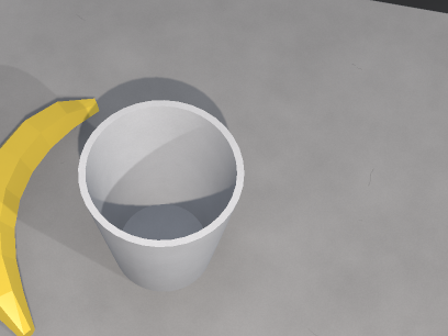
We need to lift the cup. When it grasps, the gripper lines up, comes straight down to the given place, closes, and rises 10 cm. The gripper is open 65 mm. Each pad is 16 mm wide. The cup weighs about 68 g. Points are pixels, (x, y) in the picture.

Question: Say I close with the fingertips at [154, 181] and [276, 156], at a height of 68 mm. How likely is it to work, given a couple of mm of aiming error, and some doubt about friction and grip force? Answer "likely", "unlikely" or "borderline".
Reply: likely
